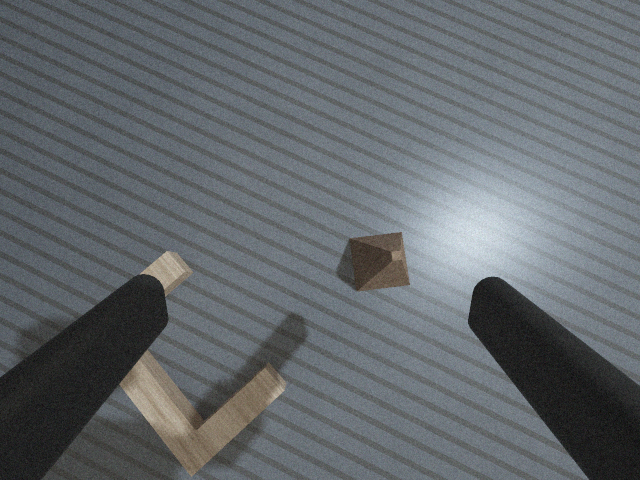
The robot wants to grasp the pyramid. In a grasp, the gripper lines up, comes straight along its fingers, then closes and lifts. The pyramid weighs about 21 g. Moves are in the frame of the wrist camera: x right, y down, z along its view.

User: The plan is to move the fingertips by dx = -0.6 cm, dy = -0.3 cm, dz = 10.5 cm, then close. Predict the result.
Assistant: A finger hits the pyramid on the way in.
